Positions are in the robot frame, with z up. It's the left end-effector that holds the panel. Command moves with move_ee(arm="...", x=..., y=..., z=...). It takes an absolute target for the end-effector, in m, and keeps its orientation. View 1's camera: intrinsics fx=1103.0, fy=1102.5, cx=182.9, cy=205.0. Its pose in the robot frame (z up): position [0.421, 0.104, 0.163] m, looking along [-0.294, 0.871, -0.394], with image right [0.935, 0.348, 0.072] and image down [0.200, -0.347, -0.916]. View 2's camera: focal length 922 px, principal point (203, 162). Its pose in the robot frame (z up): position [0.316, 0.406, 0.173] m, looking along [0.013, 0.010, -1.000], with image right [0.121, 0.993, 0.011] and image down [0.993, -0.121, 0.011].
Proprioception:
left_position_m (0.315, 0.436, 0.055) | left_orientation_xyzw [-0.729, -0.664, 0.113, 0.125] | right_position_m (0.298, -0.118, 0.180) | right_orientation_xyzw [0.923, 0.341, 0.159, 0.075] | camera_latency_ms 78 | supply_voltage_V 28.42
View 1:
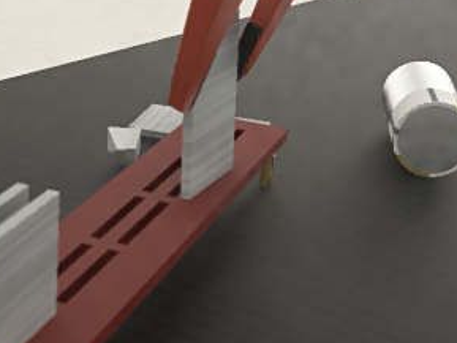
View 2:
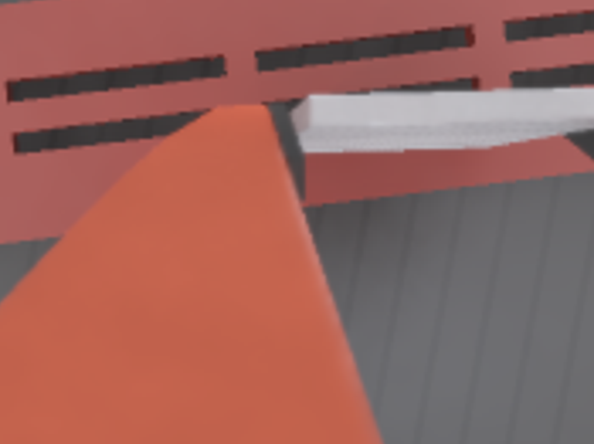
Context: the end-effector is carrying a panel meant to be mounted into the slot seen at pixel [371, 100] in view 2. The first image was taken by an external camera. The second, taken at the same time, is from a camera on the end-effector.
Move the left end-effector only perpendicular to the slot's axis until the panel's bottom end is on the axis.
move_ee(arm="left", x=0.308, y=0.436, z=0.055)
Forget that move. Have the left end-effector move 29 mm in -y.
move_ee(arm="left", x=0.315, y=0.407, z=0.055)
